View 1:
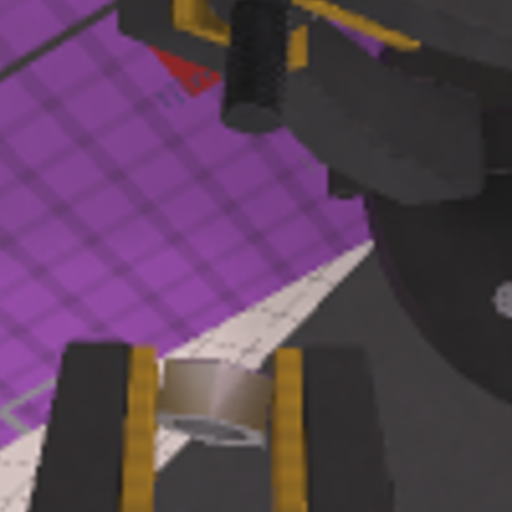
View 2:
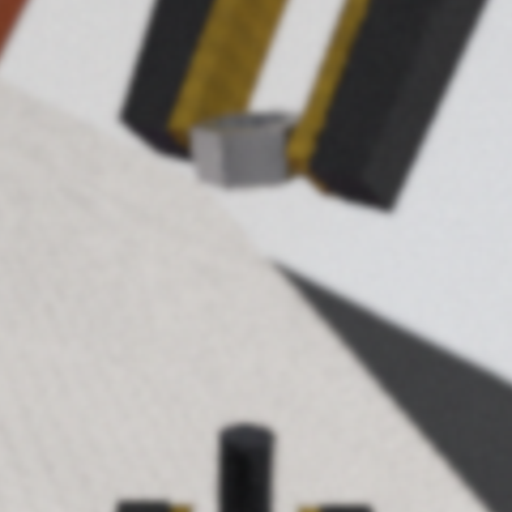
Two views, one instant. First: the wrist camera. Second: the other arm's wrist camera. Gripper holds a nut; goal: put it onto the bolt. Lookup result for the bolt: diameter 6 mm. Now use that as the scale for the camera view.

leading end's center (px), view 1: [221, 374]
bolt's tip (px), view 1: [251, 122]
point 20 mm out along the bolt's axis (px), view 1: [230, 327]
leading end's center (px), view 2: [256, 177]
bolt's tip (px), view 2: [247, 432]
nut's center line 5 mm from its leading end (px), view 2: [251, 122]
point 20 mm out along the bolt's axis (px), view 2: [251, 231]
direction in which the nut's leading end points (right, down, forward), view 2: [0.09, 0.90, 0.43]
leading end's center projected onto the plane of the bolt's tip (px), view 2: [249, 428]
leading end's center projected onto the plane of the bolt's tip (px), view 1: [247, 116]
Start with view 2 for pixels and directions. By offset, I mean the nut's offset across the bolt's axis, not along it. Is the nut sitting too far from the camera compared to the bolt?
Yes
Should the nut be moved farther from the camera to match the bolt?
No
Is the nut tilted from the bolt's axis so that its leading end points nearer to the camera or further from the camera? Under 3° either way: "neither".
neither
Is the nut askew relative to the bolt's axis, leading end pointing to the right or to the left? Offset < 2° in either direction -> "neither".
right
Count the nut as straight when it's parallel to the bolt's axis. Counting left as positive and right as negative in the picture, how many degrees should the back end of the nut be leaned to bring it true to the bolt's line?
-6°
